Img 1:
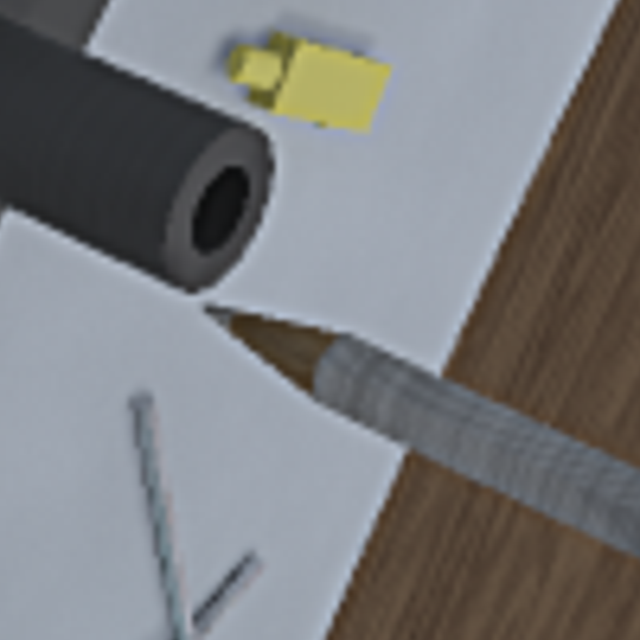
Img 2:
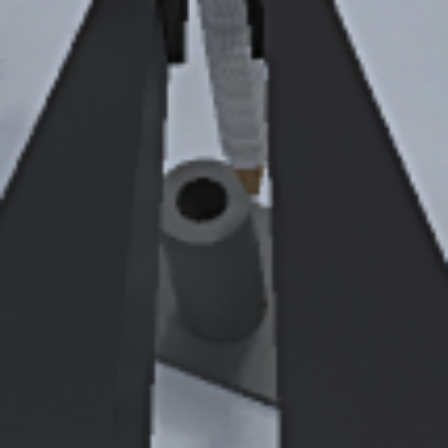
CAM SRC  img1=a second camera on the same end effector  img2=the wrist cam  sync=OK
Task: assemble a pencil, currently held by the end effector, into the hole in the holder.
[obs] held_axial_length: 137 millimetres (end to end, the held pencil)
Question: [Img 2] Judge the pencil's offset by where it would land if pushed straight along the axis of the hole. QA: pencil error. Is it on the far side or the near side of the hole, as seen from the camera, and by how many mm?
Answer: Near side, 2.7 mm
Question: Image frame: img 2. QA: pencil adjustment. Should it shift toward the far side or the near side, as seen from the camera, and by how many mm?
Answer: Far side, 2.7 mm
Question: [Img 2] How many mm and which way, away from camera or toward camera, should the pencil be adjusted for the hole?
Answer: 2.7 mm away from the camera.
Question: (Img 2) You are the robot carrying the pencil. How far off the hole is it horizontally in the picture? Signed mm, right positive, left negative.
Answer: +7.9 mm
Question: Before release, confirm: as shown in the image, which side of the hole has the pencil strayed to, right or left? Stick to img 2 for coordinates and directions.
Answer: Right
